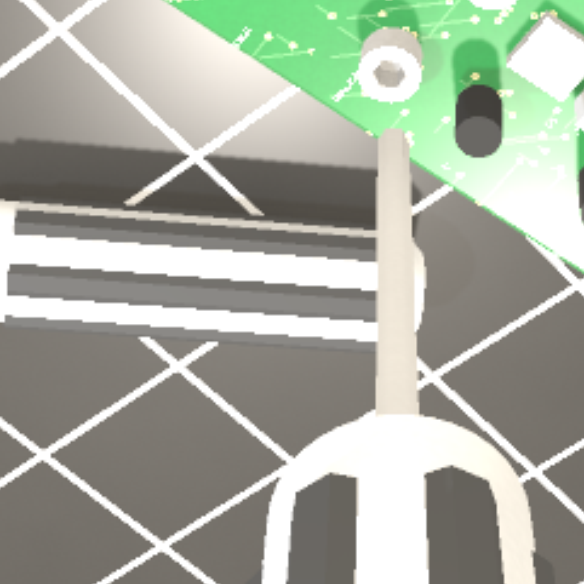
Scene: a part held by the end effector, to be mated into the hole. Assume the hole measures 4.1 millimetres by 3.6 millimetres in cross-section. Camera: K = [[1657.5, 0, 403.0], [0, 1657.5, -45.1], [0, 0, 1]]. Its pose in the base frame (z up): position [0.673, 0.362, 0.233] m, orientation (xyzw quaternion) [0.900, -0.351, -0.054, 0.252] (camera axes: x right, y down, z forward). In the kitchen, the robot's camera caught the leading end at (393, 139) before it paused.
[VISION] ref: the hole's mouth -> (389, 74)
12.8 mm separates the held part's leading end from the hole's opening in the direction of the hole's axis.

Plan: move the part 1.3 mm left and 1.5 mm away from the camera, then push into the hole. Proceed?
Not yet. That move goes the wrong way. Swing the part's back end 3° left and 6° away from the camera, pivoting on its leading end. Turn it 2° clockwise, as seen from its back end. Move the part 1.3 mm left and 1.5 mm towards the camera. Then push it straight in.
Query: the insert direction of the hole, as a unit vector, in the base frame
[0.03, -0.15, -0.99]
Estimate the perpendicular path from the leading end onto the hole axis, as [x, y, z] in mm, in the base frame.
[0.2, 2.0, -0.3]
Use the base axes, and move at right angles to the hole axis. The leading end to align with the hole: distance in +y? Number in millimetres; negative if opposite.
2.0
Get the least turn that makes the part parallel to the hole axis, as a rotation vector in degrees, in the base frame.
[2, -7, 1]
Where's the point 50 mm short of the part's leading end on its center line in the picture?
(396, 379)
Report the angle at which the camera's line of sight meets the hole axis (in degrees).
28°
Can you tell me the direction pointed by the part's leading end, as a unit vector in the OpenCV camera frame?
[-0.01, -0.31, 0.95]
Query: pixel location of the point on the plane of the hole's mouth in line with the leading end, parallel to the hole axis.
(399, 86)
